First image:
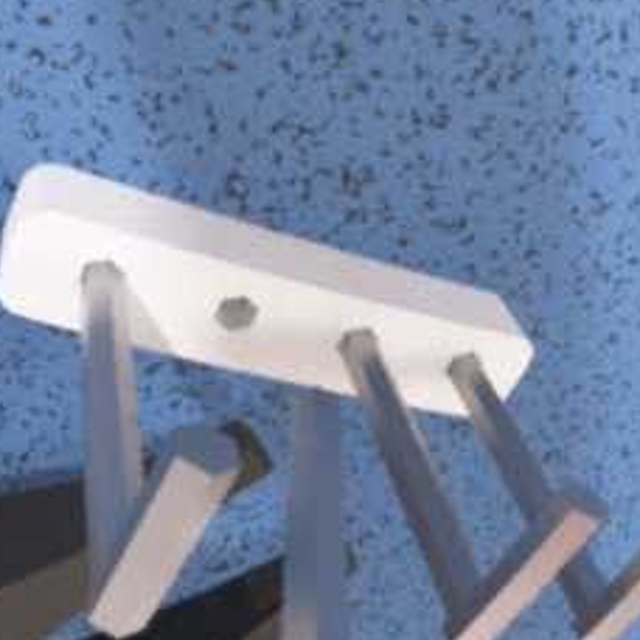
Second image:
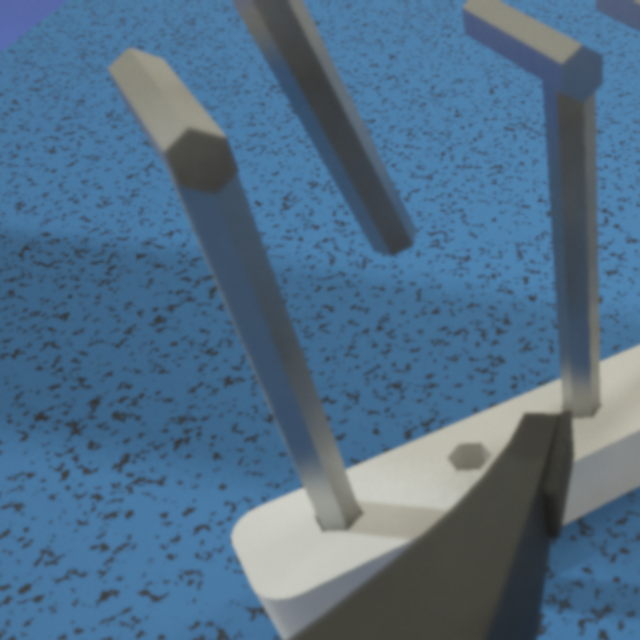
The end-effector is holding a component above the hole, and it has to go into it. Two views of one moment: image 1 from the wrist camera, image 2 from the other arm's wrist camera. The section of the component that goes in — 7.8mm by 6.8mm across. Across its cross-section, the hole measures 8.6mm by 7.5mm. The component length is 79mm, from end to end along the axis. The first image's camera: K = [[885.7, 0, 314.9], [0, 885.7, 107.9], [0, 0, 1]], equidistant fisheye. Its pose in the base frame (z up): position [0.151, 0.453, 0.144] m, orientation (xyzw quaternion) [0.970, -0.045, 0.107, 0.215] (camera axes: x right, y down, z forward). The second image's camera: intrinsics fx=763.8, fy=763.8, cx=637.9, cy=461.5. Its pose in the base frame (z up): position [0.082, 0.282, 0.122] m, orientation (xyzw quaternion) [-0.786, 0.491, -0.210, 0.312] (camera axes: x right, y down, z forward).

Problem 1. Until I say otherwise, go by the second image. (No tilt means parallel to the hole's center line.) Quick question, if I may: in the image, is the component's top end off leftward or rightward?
It is off 13° leftward.

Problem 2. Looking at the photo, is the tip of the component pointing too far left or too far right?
It's pointing too far right.

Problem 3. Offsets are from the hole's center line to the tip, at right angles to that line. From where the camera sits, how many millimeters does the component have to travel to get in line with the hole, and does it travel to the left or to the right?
4.7 mm, to the right

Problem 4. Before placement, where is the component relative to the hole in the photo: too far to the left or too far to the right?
It's too far to the left.

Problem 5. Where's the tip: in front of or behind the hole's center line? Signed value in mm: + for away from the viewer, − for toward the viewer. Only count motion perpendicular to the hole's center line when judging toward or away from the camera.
+12.8

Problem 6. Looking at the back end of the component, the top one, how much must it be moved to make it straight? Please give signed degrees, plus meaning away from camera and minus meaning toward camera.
+5°

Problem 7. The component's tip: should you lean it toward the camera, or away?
toward
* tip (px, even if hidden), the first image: (315, 405)
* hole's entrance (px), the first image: (236, 313)
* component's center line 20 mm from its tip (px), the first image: (315, 504)
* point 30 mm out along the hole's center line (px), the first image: (266, 429)
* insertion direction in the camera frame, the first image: [-0.23, -0.41, 0.88]
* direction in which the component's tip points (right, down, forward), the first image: [0.00, -0.32, 0.95]
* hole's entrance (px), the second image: (469, 456)
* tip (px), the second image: (396, 243)
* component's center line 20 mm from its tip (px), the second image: (337, 131)
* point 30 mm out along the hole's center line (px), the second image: (444, 327)
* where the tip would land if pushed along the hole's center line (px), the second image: (436, 417)
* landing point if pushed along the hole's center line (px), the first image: (265, 254)
